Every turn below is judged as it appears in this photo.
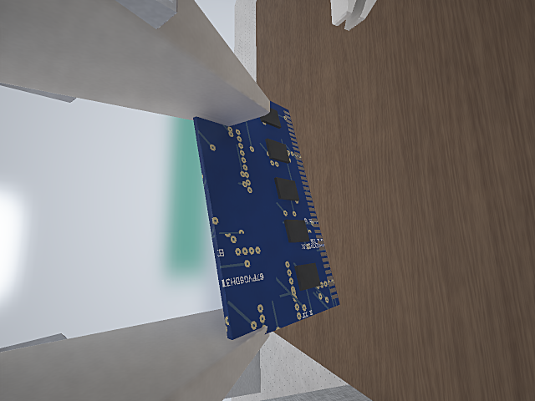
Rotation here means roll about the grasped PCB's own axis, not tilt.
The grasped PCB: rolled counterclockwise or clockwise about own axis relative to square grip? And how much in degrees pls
counterclockwise, 18°
